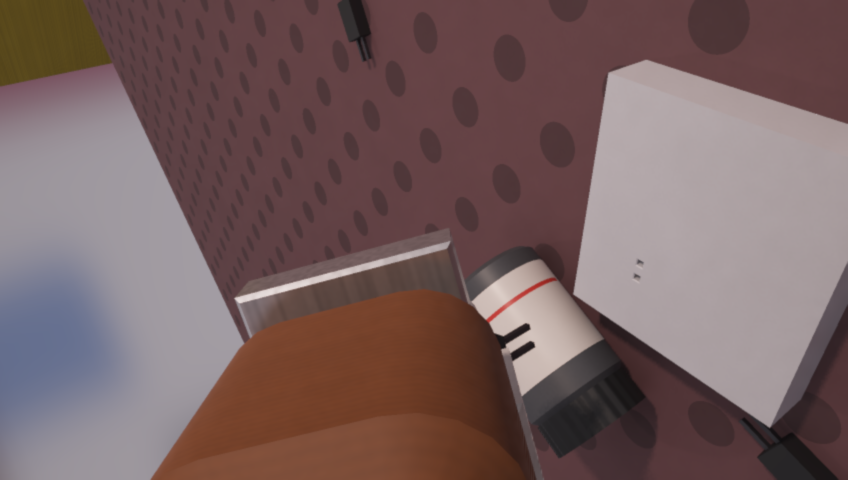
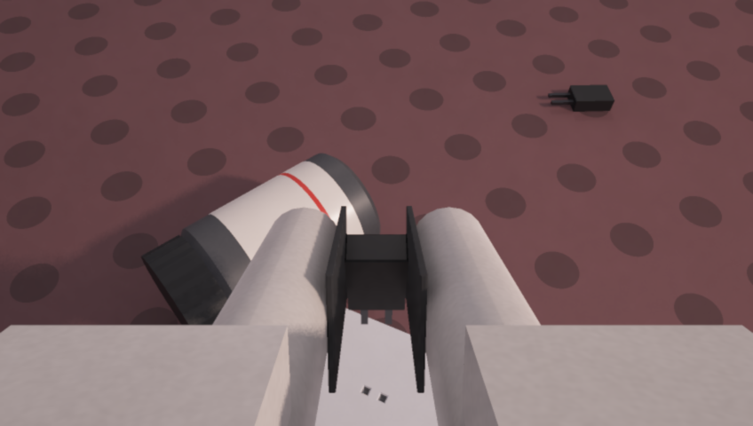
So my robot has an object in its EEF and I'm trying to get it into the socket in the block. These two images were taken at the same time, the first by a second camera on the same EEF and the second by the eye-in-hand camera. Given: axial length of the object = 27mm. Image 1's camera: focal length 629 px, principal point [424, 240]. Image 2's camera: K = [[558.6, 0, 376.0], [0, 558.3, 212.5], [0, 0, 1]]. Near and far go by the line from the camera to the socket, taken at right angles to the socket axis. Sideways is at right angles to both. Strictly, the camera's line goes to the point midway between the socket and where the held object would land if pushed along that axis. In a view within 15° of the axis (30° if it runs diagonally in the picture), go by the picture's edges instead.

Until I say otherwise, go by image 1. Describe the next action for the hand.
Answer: Turn the object 24° clockwise, as seen from its rear end. Then guide it straight in.
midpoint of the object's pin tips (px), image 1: [530, 335]
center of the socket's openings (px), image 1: [637, 271]
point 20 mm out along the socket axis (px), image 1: [590, 299]
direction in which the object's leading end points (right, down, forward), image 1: [0.80, -0.37, 0.47]
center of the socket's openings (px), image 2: [374, 394]
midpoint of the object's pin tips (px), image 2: [376, 320]
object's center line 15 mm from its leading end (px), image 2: [376, 283]
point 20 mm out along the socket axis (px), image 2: [375, 363]
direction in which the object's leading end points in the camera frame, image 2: [0.00, 0.63, 0.78]
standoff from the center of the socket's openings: 42.6 mm
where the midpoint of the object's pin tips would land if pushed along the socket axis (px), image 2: [373, 394]
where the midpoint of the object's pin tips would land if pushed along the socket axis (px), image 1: [638, 271]
